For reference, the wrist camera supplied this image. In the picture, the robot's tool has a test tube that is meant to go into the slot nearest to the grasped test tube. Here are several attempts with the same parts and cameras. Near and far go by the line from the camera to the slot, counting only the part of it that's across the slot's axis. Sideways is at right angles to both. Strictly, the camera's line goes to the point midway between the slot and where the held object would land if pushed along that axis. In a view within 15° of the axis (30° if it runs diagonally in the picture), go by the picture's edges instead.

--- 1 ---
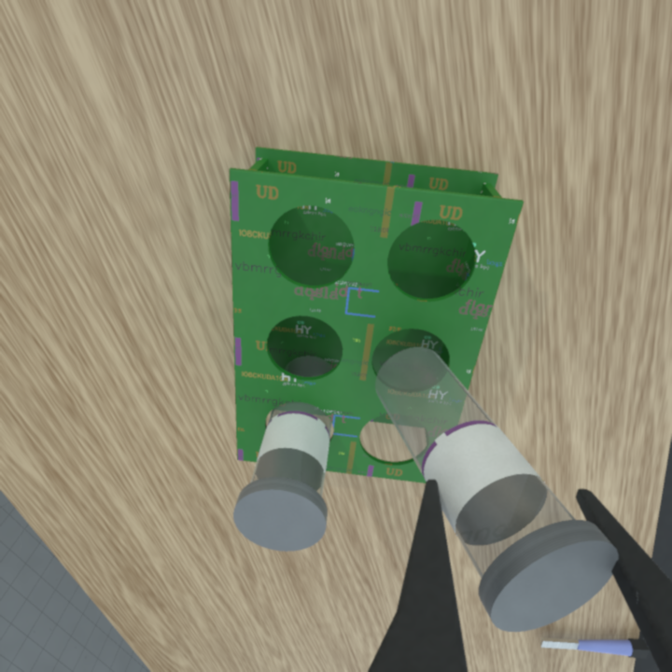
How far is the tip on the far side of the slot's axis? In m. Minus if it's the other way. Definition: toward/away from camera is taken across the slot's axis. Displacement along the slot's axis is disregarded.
0.0018

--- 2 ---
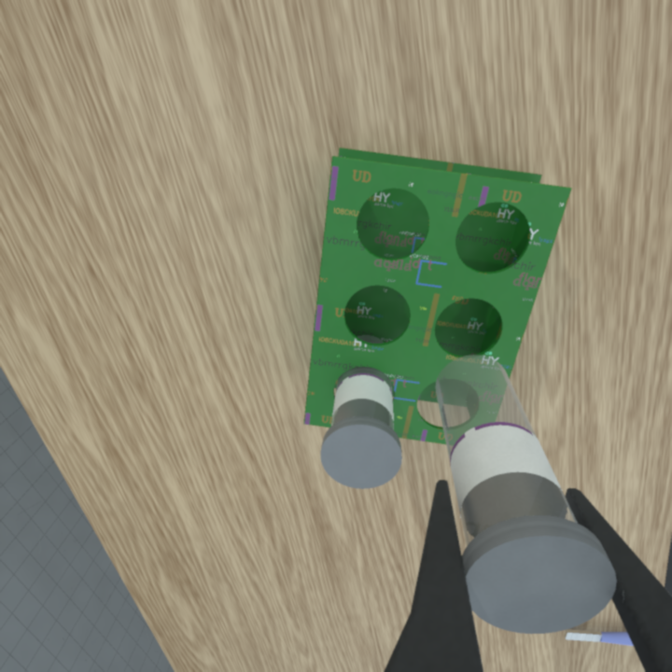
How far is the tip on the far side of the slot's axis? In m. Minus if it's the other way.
0.0034
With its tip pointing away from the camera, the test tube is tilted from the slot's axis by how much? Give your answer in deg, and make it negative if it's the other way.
0
